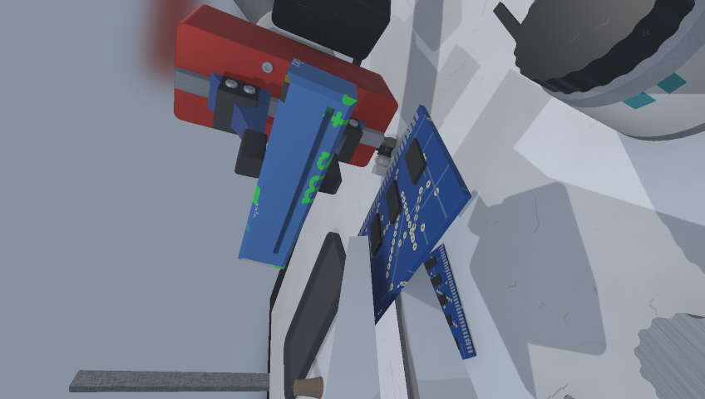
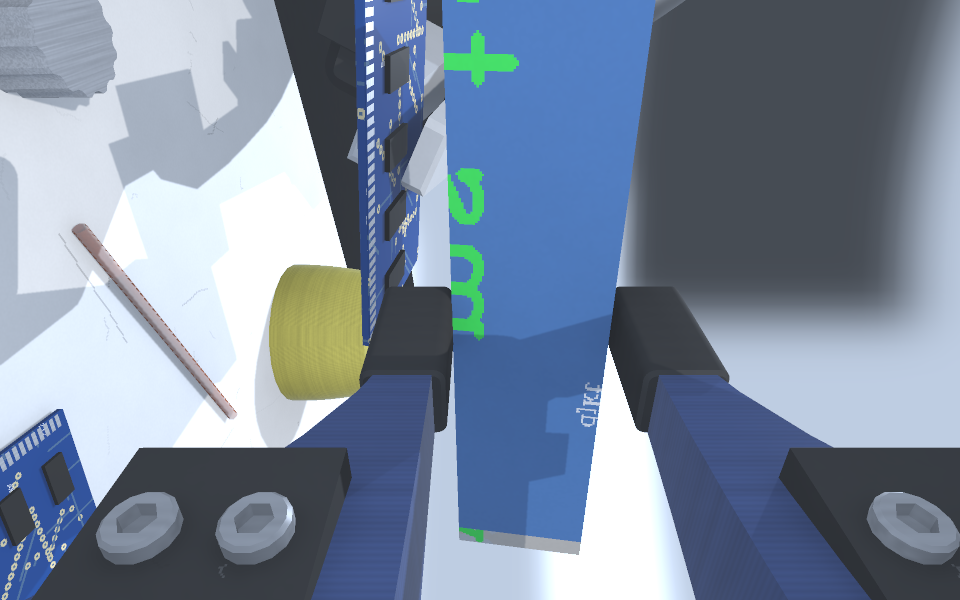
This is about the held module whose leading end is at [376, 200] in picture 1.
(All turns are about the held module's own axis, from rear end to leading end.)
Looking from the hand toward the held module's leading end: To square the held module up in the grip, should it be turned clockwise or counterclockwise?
Counterclockwise

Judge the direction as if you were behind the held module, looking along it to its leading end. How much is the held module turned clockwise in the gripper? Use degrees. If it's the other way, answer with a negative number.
21
